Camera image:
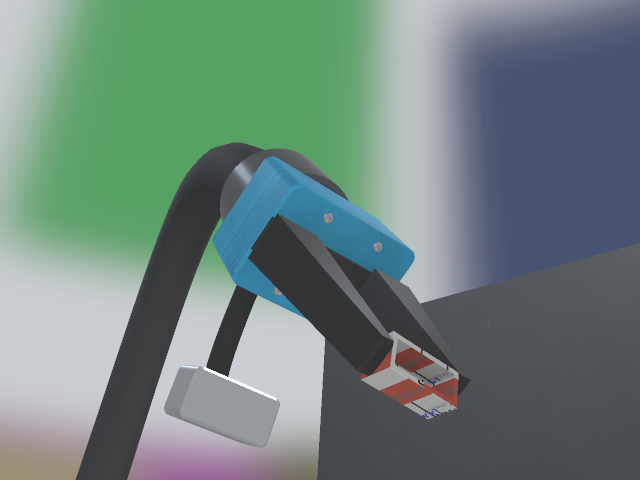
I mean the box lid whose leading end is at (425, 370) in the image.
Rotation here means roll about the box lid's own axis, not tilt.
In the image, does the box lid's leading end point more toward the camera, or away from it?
toward

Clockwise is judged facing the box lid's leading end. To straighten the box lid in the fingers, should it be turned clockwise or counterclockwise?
counterclockwise
